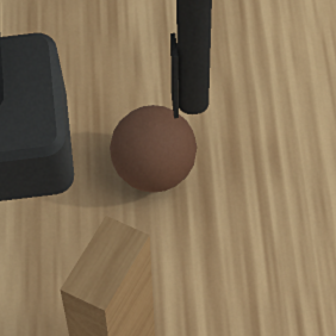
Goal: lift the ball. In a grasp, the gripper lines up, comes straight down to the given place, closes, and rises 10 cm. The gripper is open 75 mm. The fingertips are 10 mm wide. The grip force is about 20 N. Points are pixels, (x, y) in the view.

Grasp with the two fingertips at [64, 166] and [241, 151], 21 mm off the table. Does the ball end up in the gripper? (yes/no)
yes
